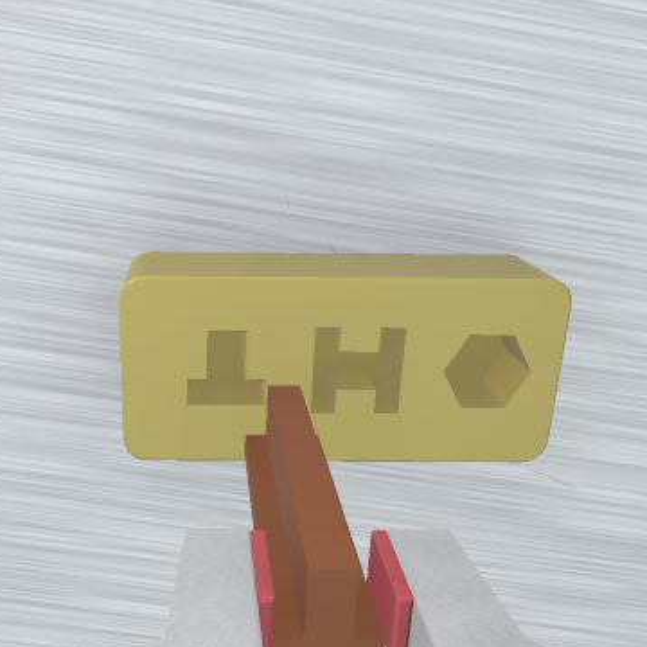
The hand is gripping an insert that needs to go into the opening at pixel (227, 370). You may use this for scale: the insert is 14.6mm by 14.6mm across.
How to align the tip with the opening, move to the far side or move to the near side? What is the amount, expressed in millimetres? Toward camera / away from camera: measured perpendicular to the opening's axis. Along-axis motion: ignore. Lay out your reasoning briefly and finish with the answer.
Tip at [282, 420], opening at [227, 370]
Gap along the axis ≈ 12.3 mm
Pushed straight in, it lands at [277, 399]
Its miss has a component of 37.8 px to the far side
Scale that way ≈ 4.54 px/mm
Offset = 37.8 / 4.54 = 8.3 mm
Final answer: 8.3 mm to the near side
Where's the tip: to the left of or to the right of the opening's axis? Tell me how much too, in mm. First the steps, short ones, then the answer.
Tip at [282, 420], opening at [227, 370]
Gap along the axis ≈ 12.3 mm
Pushed straight in, it lands at [277, 399]
Its miss has a component of 44.1 px right
Scale that way ≈ 4.79 px/mm
Offset = 44.1 / 4.79 = 9.2 mm
Final answer: 9.2 mm right
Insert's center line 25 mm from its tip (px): [294, 470]
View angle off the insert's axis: 21°
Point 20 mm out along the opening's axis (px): [230, 402]
